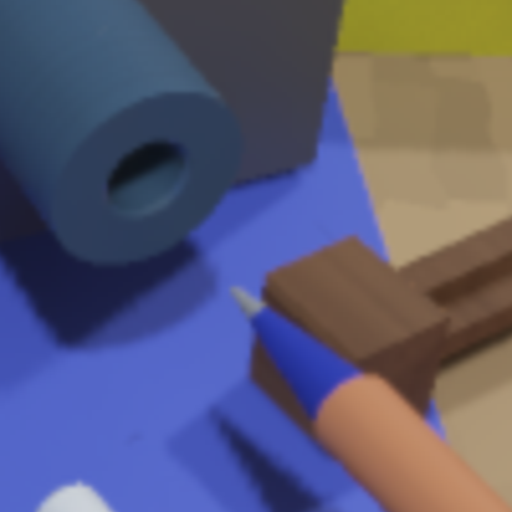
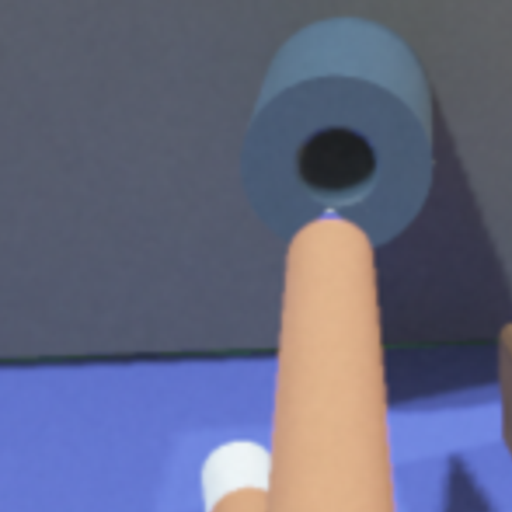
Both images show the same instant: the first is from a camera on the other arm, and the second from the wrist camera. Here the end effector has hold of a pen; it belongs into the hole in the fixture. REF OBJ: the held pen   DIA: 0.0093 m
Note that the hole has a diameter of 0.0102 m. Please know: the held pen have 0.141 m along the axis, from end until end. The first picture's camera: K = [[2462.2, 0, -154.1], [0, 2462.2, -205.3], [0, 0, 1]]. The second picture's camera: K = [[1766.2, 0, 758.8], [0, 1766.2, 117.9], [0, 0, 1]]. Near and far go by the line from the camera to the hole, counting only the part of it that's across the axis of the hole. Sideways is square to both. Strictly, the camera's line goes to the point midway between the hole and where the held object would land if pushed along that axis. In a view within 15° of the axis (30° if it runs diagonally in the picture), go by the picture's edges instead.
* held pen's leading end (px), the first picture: [232, 289]
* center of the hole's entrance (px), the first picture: [148, 179]
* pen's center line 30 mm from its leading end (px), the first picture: [397, 459]
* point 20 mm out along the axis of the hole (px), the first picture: [234, 290]
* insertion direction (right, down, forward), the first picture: [-0.38, -0.49, 0.78]
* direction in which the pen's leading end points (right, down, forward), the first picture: [-0.43, -0.41, 0.80]
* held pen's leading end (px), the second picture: [330, 212]
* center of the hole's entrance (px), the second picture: [337, 166]
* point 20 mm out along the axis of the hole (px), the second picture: [330, 212]
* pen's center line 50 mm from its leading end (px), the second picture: [330, 334]
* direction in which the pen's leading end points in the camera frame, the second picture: [-0.23, -0.19, 0.95]
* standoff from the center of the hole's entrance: 20 mm
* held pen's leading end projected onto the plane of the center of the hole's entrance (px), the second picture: [337, 166]
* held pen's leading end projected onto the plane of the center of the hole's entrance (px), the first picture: [148, 179]
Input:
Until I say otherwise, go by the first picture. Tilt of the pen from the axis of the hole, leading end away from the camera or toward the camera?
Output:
away
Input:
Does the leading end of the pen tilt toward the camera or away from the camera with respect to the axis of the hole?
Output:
away
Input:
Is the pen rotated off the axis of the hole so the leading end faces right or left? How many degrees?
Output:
left, 5 degrees
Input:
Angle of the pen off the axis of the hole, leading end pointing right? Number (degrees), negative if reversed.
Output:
-5
